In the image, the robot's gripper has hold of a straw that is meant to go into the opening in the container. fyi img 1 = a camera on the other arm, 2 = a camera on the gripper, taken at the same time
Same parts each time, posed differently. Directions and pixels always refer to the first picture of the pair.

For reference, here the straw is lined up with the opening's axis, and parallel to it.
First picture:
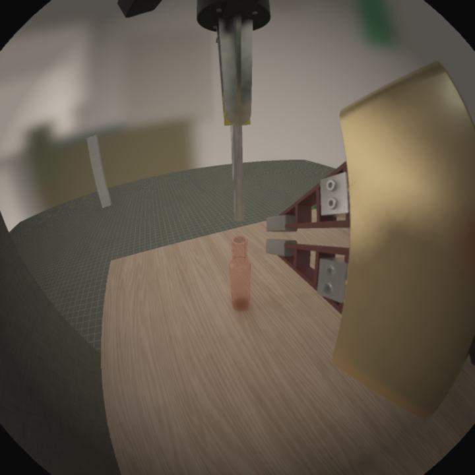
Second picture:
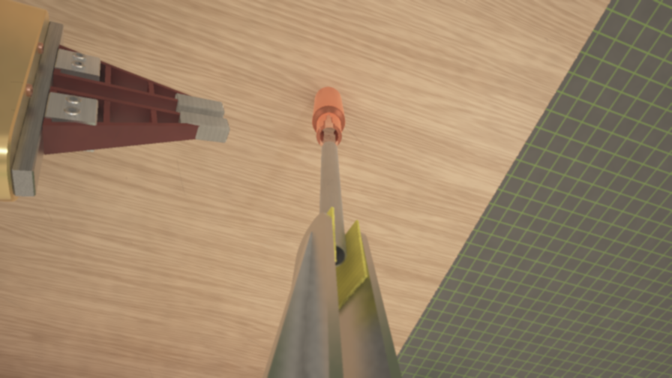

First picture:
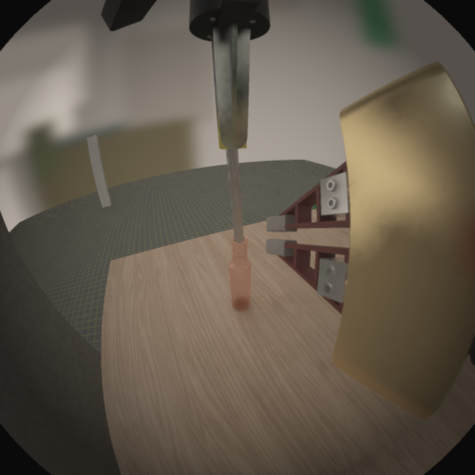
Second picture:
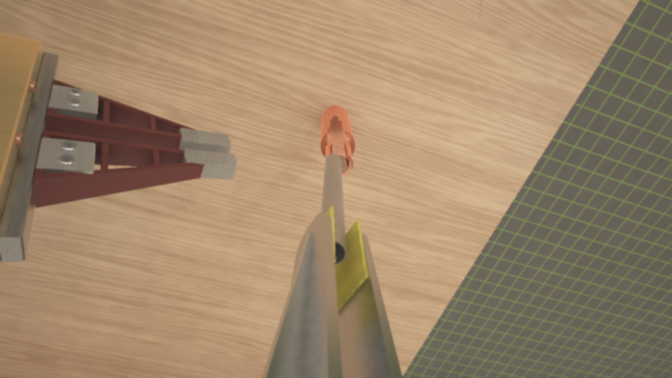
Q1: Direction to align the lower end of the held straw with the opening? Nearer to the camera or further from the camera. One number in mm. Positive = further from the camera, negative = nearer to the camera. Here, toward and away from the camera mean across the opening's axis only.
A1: 6.8
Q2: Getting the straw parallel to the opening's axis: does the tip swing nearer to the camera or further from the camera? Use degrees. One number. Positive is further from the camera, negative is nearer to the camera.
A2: -4.1
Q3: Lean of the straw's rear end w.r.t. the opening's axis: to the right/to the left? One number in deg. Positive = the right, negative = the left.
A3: -2.5
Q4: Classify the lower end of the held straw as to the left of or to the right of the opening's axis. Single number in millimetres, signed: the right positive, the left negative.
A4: -0.4

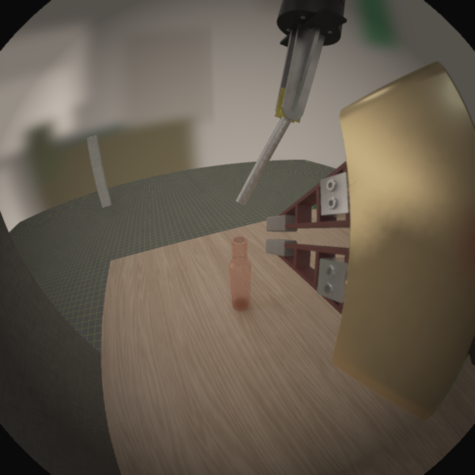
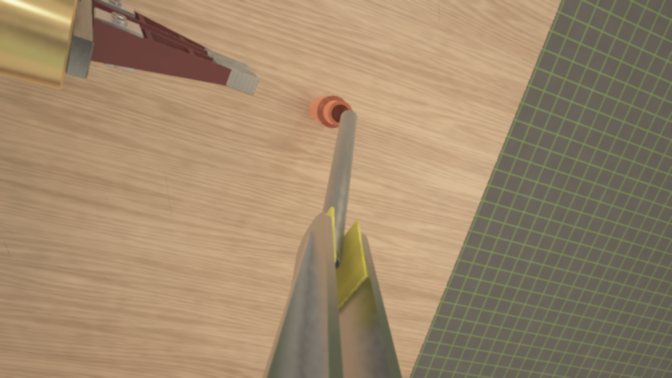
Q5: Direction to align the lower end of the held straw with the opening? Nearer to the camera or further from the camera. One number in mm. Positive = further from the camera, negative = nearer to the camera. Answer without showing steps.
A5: 1.2
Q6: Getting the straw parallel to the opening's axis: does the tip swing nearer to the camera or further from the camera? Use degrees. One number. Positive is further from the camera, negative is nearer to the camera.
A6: 6.6
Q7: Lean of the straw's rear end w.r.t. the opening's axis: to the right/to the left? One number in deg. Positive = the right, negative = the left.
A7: 28.3
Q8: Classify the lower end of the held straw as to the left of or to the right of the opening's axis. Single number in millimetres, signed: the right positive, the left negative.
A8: 2.2
